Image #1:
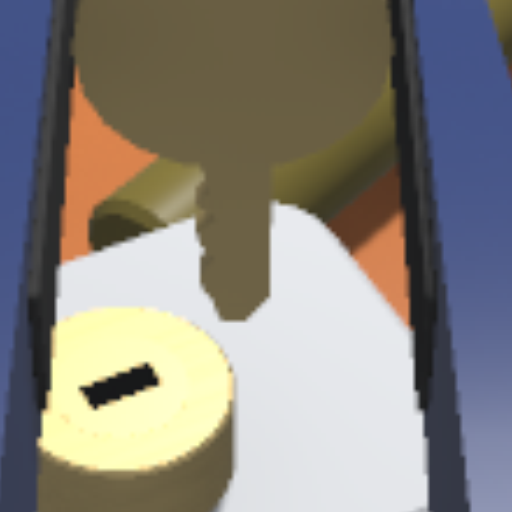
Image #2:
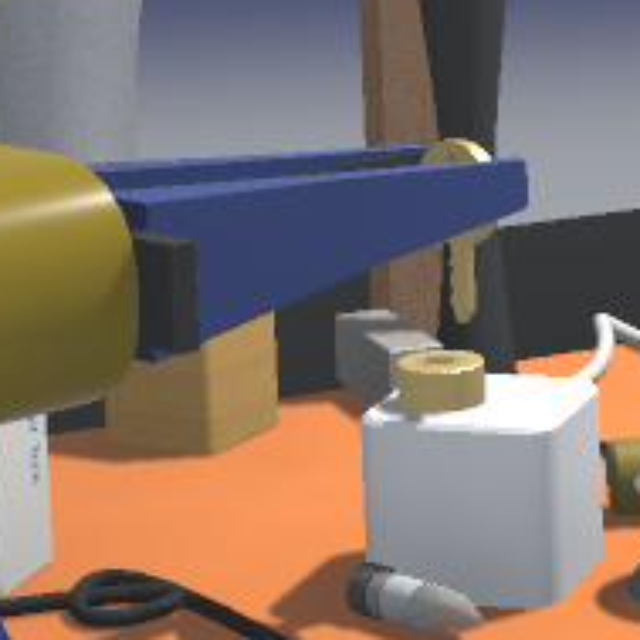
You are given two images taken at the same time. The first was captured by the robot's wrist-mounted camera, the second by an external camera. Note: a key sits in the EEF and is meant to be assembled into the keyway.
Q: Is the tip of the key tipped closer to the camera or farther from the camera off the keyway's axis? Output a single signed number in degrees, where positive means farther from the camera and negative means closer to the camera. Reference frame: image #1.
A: 0

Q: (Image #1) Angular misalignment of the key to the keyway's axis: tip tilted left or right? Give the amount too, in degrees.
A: 0°

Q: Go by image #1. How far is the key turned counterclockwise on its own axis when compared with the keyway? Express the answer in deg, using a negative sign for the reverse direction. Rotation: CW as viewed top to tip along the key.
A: -28

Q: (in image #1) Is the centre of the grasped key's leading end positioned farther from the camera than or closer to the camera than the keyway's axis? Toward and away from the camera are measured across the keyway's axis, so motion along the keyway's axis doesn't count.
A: Closer

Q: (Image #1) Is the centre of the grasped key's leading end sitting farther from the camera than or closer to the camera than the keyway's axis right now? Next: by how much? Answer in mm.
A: 1.9 mm closer

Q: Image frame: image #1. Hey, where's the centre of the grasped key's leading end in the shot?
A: [232, 312]

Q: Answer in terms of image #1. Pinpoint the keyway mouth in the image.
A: [120, 386]

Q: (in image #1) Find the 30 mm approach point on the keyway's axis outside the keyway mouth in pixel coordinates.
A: [108, 142]

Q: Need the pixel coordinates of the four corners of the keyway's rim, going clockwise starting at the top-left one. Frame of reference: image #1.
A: [78, 388], [148, 362], [163, 383], [92, 410]

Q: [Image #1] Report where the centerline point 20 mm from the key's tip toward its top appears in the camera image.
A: [232, 142]

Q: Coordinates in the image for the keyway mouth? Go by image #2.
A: [440, 360]

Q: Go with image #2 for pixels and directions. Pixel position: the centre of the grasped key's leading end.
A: [463, 321]

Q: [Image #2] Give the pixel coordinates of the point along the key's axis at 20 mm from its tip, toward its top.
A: [460, 238]

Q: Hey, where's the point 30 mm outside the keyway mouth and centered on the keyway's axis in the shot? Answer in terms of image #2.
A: [436, 238]

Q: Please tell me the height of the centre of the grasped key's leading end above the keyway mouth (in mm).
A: 11.4

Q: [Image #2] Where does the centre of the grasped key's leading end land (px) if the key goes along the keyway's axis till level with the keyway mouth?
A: [465, 368]

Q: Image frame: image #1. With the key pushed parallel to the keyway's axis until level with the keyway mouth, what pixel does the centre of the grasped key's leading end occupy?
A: [232, 398]
